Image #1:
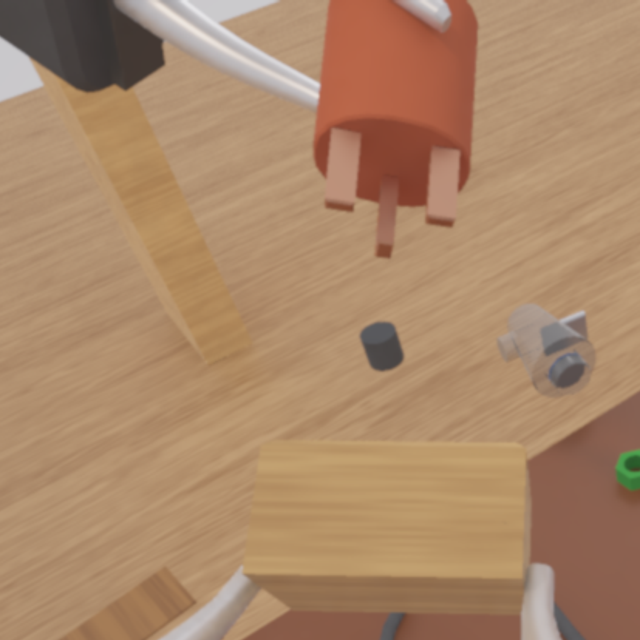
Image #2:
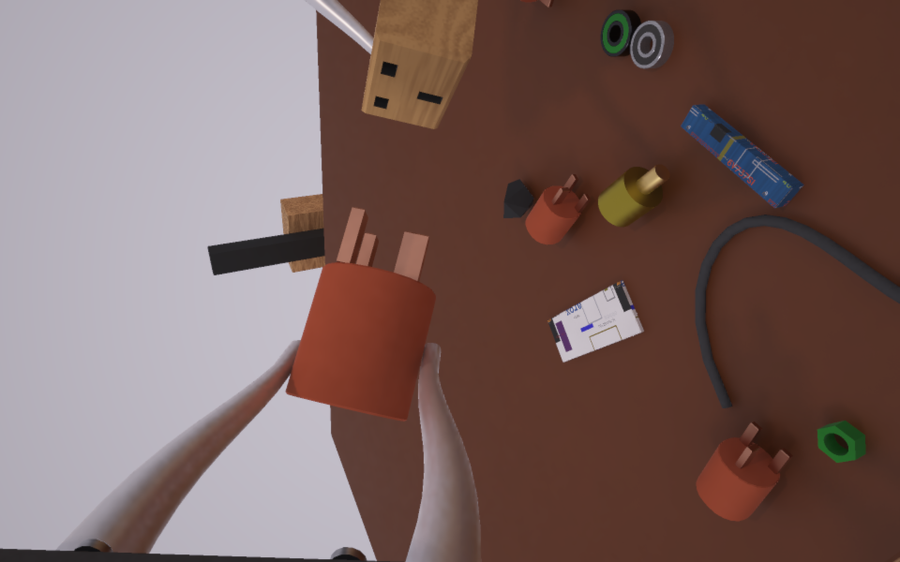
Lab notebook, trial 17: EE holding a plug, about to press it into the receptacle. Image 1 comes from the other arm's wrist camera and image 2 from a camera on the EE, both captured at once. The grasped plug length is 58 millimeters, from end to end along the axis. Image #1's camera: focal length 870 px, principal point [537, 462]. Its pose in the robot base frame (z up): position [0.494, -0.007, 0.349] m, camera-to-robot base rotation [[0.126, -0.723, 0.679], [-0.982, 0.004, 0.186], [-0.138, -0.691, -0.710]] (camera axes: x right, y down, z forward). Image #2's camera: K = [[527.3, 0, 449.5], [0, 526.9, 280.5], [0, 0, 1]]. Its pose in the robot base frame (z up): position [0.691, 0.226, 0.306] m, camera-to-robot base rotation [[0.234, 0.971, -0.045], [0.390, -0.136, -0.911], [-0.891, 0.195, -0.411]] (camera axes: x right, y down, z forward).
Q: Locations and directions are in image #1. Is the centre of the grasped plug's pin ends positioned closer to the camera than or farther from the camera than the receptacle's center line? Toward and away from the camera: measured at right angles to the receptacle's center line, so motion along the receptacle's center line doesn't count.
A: Farther
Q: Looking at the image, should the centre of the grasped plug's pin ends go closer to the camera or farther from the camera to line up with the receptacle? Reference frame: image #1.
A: Closer
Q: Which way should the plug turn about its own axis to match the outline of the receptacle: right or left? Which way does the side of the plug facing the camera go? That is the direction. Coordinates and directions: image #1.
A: Left
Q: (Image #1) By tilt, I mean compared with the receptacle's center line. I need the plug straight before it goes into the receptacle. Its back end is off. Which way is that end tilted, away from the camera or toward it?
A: Toward the camera.
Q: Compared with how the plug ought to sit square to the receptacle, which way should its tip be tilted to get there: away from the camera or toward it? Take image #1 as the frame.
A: Toward it
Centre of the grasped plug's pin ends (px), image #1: [386, 235]
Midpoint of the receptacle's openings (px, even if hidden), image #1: [416, 468]
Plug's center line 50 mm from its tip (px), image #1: [401, 51]
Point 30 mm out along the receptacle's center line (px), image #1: [426, 340]
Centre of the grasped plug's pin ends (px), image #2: [395, 230]
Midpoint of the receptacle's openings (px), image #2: [410, 93]
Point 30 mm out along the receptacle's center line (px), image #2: [399, 167]
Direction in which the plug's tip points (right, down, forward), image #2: [0.22, -0.94, 0.25]
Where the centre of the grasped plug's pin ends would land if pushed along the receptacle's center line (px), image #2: [417, 76]
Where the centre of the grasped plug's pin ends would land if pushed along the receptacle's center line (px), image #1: [362, 468]
